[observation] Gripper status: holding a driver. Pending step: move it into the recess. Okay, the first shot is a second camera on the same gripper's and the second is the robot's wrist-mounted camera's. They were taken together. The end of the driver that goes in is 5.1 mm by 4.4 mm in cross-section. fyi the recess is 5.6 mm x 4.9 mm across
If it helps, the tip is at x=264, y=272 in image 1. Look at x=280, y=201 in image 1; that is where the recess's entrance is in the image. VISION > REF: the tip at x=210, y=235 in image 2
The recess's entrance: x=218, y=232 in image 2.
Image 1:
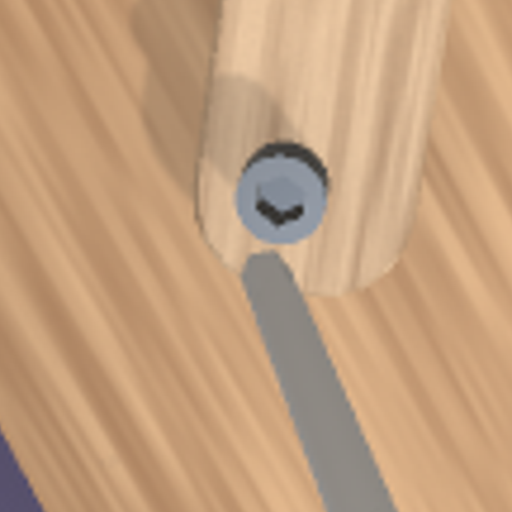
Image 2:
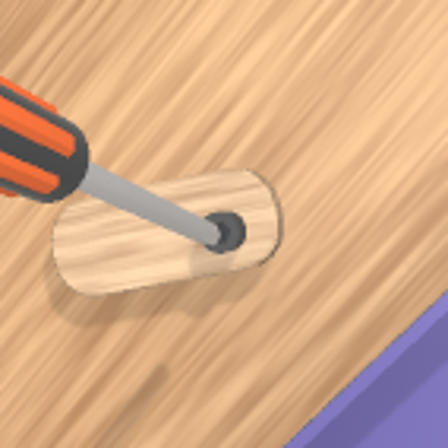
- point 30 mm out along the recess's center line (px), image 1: x=259, y=281
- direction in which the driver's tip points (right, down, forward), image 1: [-0.25, -0.31, 0.92]
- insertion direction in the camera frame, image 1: [-0.05, -0.28, 0.96]
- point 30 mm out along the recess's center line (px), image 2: x=179, y=241
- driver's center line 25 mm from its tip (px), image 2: x=171, y=217
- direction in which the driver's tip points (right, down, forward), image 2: [0.43, 0.25, 0.87]
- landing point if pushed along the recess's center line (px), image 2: x=230, y=230
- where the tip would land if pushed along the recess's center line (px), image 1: x=276, y=227
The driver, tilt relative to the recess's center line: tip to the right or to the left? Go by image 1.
left
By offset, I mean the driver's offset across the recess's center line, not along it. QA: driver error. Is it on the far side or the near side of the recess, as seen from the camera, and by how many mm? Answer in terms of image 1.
Far side, 3 mm
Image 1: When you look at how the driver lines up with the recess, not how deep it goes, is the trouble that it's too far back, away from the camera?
Yes
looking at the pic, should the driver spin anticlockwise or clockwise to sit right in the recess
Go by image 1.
anticlockwise
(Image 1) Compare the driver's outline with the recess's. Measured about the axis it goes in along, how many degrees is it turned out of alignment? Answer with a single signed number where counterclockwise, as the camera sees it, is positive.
-14 degrees
